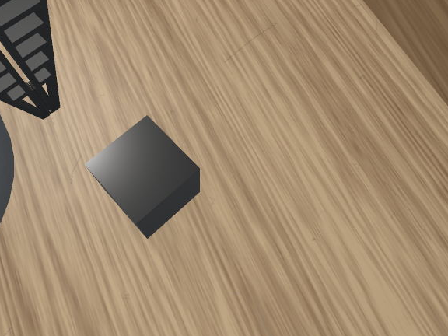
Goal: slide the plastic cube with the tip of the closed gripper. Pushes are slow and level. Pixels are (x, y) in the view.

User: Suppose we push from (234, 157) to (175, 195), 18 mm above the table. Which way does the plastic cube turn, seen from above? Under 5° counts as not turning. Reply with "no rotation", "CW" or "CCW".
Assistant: CW
